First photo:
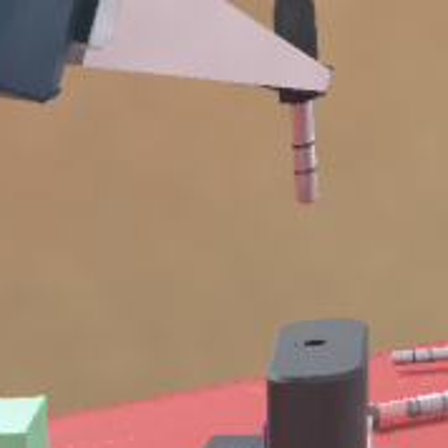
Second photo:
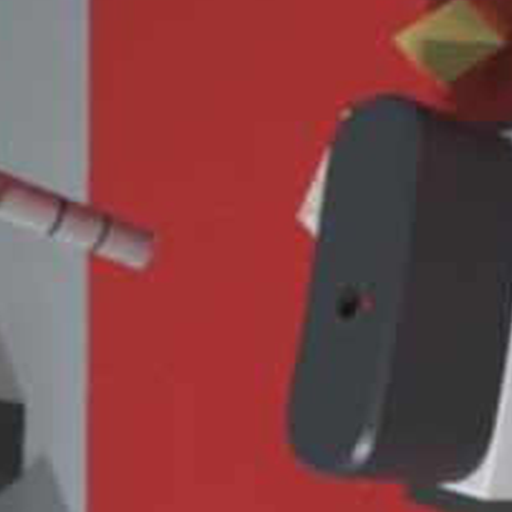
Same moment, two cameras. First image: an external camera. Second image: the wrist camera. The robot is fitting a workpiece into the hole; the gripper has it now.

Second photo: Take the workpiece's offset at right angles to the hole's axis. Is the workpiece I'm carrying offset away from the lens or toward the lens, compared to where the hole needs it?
It's offset toward the lens.
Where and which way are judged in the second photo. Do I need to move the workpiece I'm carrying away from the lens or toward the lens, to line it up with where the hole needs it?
I need to move it away from the lens.
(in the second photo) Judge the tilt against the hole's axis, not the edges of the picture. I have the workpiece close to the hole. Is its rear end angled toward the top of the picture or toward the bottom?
Top
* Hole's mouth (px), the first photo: (314, 343)
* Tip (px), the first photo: (307, 201)
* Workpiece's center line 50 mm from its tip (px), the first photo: (294, 25)
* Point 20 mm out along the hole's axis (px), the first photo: (314, 276)
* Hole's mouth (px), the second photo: (348, 301)
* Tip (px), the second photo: (148, 251)
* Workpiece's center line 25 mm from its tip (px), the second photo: (6, 196)
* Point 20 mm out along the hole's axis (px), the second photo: (258, 283)
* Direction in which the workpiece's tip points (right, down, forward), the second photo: [0.88, 0.36, 0.33]
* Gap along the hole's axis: 42 mm
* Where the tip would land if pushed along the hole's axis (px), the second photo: (355, 295)
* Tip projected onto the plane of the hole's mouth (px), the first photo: (308, 344)
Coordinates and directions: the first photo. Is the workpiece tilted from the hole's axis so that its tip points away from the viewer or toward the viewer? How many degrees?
Away, 7 deg
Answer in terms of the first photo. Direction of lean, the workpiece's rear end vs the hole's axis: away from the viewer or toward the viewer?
Toward
